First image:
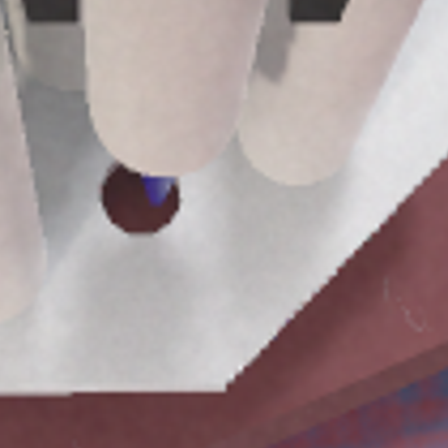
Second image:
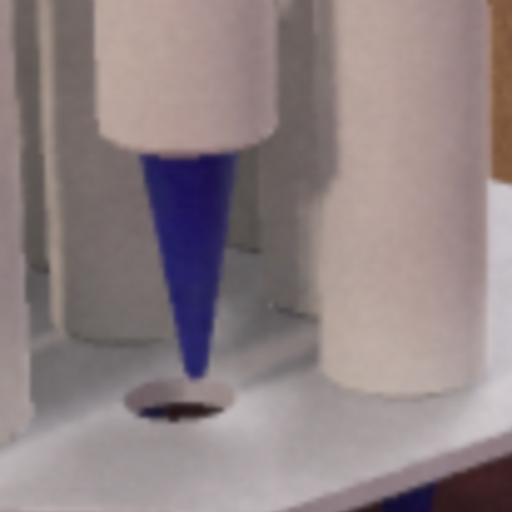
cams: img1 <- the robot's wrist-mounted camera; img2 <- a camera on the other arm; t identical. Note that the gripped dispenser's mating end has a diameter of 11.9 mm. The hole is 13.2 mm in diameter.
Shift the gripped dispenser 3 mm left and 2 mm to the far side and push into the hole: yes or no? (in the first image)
Yes. It's already straight, so go ahead.

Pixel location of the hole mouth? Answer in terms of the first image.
[140, 193]

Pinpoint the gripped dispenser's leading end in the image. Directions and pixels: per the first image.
[156, 197]

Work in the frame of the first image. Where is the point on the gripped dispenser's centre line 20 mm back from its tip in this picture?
[162, 134]

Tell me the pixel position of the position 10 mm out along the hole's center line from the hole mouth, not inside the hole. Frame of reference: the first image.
[142, 164]

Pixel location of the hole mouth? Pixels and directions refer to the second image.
[179, 399]

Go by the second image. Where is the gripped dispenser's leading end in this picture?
[196, 376]

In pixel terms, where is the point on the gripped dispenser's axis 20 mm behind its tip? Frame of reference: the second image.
[190, 209]

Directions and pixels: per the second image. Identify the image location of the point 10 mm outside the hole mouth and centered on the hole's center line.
[176, 317]

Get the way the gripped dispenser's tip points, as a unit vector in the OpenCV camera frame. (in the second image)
[0.02, 0.97, 0.24]

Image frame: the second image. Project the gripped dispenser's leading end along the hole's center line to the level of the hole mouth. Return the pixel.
[197, 407]

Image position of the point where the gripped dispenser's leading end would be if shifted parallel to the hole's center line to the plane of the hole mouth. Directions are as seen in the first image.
[155, 207]

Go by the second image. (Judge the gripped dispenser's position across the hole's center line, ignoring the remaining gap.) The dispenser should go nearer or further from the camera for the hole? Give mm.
Further, 3 mm.

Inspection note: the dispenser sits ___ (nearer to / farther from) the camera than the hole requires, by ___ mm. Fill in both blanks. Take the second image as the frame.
Nearer to, 3 mm
